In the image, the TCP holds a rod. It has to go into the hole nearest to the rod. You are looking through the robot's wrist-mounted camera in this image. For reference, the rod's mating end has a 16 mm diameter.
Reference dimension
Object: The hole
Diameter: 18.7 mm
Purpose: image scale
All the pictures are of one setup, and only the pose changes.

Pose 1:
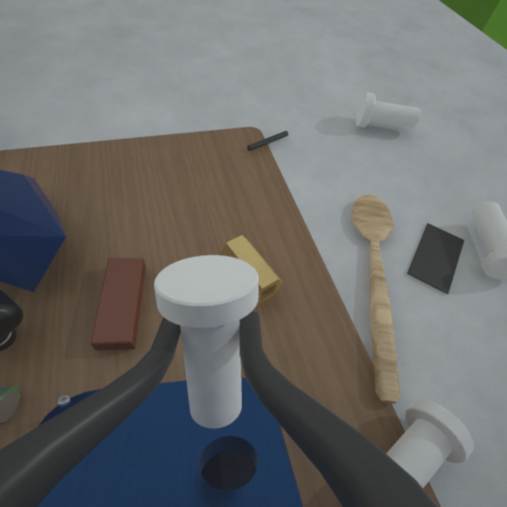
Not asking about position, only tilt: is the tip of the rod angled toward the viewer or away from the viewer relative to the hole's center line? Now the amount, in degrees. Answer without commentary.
Away, 4°
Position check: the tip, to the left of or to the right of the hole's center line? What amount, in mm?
Left, 3 mm
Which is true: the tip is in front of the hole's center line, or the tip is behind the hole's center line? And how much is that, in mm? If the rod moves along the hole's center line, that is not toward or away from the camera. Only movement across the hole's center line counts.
Behind, 5 mm
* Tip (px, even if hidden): (216, 407)
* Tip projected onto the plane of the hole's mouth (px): (217, 447)
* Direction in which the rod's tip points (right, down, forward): [0.01, 0.91, 0.42]

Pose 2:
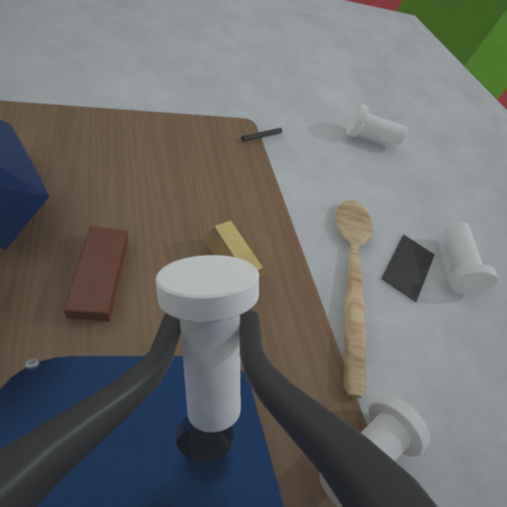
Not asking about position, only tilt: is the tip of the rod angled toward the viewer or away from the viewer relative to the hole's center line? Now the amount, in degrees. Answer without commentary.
0°
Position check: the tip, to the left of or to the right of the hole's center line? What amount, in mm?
Right, 2 mm
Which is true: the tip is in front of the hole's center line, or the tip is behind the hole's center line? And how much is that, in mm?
0 mm
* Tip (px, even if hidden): (214, 411)
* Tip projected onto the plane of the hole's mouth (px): (210, 435)
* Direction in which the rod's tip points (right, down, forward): [0.00, 0.93, 0.36]

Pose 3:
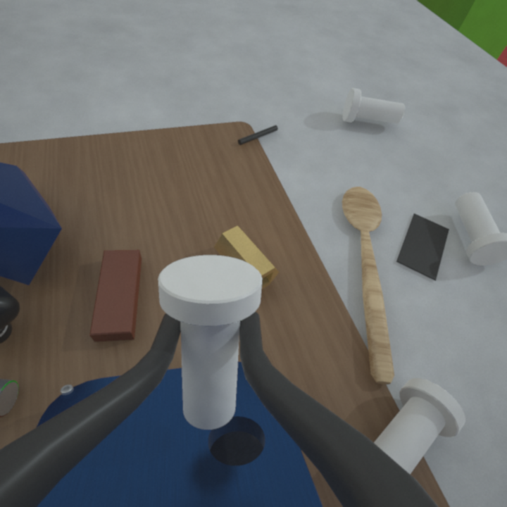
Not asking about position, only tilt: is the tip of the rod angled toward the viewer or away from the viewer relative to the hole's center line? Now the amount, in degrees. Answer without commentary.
Away, 3°
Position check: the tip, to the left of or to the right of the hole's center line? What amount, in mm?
Left, 8 mm
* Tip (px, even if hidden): (209, 408)
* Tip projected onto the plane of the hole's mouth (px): (211, 440)
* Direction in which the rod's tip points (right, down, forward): [-0.06, 0.91, 0.40]

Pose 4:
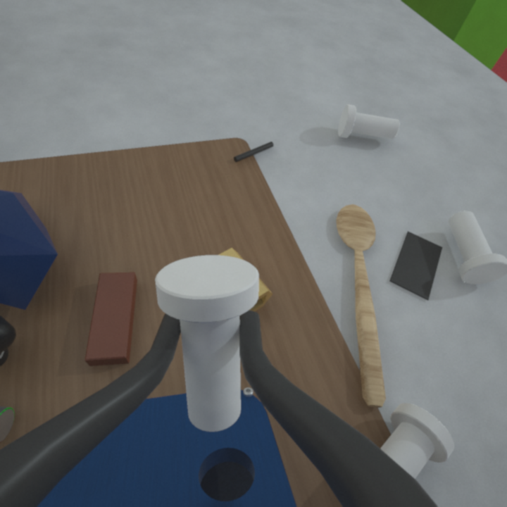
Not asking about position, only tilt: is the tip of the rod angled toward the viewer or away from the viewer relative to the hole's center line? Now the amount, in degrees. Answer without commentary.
Away, 1°
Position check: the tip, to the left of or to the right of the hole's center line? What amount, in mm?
Left, 3 mm
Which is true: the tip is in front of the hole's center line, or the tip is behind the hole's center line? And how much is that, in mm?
Behind, 1 mm
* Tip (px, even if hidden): (214, 411)
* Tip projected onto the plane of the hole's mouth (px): (217, 470)
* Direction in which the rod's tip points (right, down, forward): [0.00, 0.93, 0.37]

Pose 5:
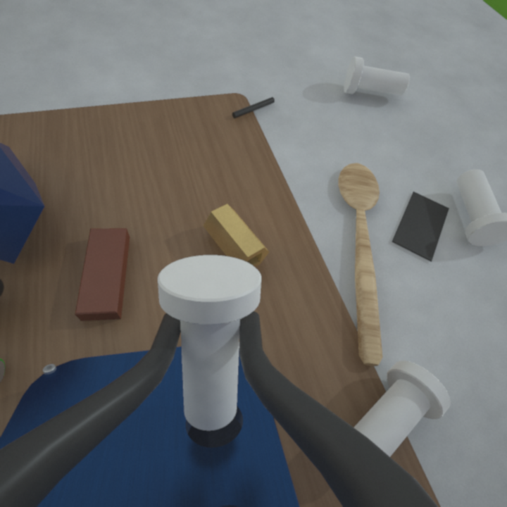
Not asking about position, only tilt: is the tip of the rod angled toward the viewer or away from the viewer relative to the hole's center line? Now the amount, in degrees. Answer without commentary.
Toward, 2°
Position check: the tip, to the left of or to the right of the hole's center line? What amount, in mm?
Left, 1 mm
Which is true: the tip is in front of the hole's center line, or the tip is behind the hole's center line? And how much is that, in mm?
In front, 2 mm
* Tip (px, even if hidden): (210, 409)
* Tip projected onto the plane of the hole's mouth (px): (211, 427)
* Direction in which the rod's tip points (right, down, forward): [-0.04, 0.92, 0.39]

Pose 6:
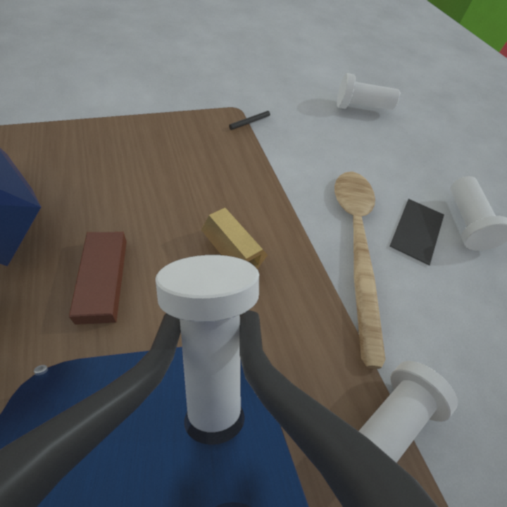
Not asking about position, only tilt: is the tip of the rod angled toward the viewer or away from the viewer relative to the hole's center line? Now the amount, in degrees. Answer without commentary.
0°
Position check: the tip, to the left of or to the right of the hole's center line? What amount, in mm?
0 mm
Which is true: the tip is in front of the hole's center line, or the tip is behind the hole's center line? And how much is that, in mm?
0 mm
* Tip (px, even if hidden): (214, 411)
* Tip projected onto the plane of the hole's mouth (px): (214, 418)
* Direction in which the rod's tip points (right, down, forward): [0.00, 0.93, 0.36]

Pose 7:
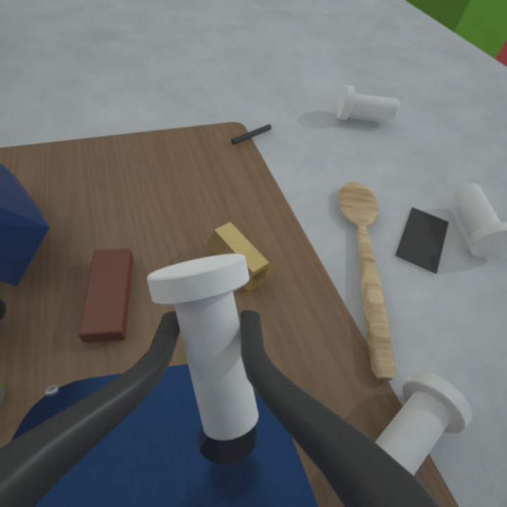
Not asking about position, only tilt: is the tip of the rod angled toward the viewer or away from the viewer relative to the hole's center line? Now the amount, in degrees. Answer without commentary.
Toward, 12°
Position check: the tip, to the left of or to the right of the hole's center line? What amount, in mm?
Right, 2 mm
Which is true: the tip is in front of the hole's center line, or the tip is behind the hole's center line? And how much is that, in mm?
In front, 4 mm
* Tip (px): (231, 422)
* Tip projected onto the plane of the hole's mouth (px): (232, 448)
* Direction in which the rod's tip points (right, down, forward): [0.19, 0.97, 0.14]

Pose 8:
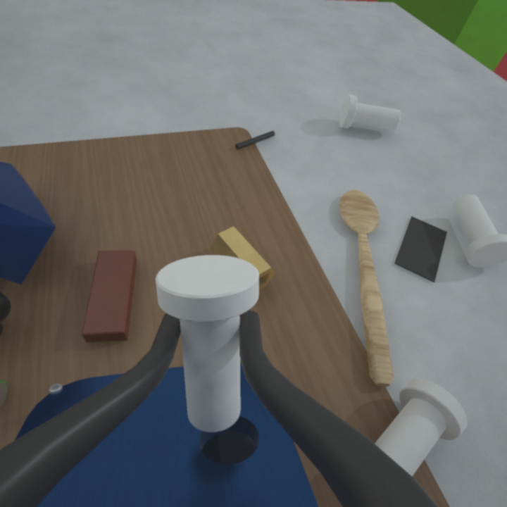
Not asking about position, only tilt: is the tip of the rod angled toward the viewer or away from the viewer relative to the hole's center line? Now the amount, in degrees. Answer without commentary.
Away, 2°
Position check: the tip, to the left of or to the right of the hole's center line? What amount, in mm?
Left, 4 mm
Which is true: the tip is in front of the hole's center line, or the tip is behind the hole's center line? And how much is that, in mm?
Behind, 1 mm
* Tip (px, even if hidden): (214, 411)
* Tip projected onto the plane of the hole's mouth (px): (215, 435)
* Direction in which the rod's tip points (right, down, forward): [0.00, 0.93, 0.36]
